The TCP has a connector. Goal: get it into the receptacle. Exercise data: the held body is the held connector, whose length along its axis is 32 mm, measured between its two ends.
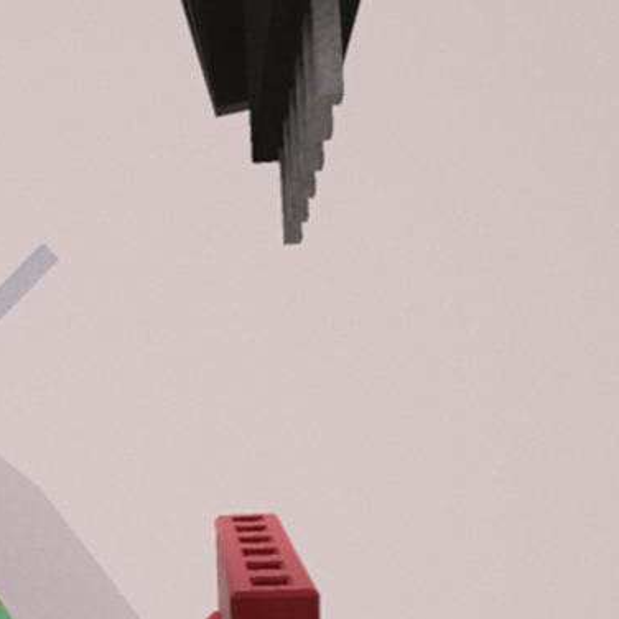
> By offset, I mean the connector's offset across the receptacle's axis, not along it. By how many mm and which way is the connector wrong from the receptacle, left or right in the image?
5 mm right
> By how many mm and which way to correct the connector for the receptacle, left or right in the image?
5 mm left
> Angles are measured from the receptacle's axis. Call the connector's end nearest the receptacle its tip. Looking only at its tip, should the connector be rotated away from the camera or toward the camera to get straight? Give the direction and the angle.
Away from the camera, 16°
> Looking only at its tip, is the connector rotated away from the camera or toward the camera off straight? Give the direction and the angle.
Toward the camera, 16°
